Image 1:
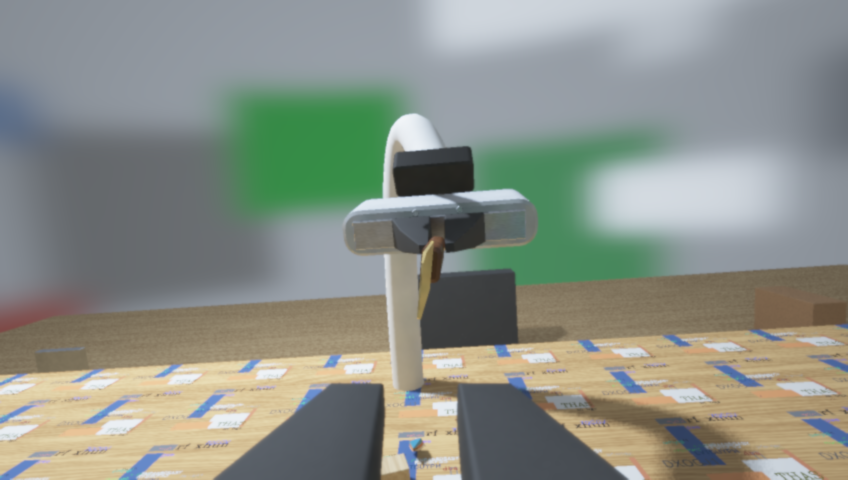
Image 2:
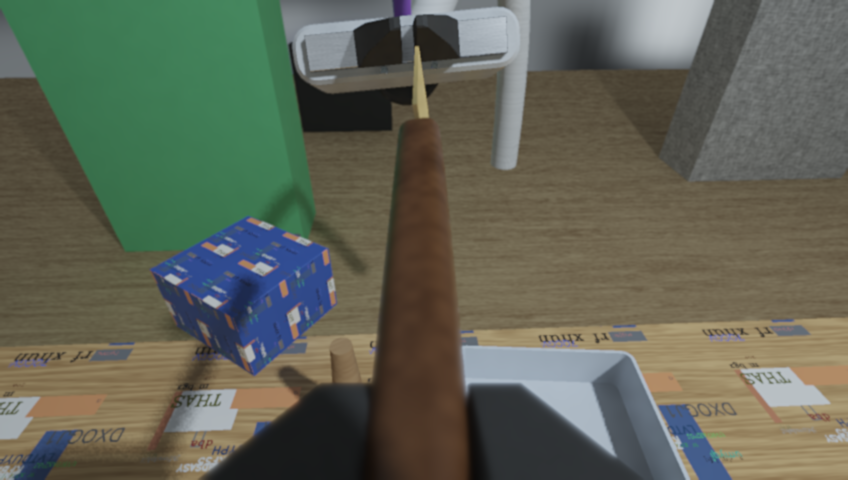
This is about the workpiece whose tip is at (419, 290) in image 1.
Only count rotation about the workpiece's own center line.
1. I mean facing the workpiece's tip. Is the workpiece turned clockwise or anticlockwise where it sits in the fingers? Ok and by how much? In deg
9° clockwise
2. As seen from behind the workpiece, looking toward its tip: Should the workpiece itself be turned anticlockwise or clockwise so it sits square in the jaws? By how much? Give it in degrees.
9° clockwise
